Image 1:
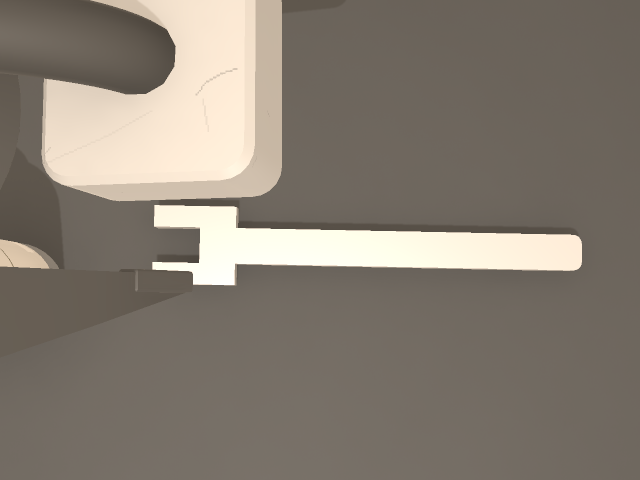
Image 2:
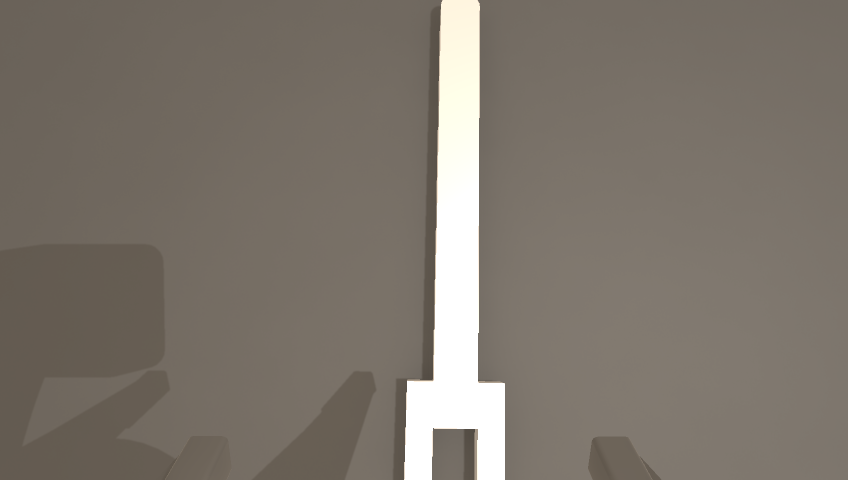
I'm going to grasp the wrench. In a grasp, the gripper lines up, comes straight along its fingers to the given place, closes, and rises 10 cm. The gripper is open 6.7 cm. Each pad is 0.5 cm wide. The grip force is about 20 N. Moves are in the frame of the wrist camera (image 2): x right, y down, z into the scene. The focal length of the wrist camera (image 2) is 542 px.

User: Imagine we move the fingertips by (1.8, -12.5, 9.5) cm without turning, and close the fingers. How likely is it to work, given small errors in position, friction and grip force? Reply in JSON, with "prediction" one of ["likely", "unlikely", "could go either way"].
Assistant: {"prediction": "unlikely"}
